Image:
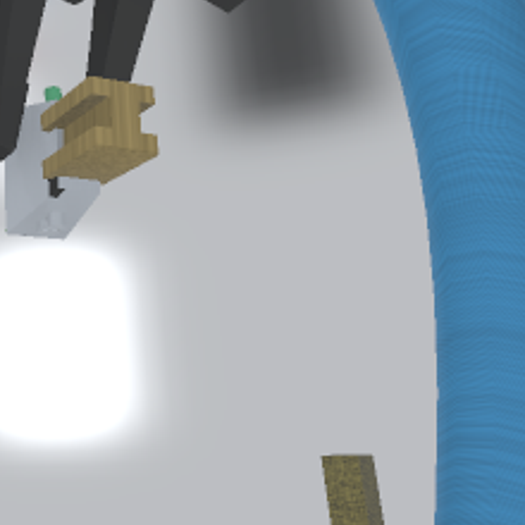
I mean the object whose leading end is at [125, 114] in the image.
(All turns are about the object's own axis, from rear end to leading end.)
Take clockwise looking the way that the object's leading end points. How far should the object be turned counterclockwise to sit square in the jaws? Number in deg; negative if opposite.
16
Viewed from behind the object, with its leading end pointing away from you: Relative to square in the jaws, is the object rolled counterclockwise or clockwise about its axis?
Clockwise
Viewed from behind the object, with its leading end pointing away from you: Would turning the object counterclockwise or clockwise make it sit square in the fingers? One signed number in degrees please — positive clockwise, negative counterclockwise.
-16
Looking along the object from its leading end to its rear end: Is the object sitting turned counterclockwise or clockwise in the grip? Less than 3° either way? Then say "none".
Counterclockwise
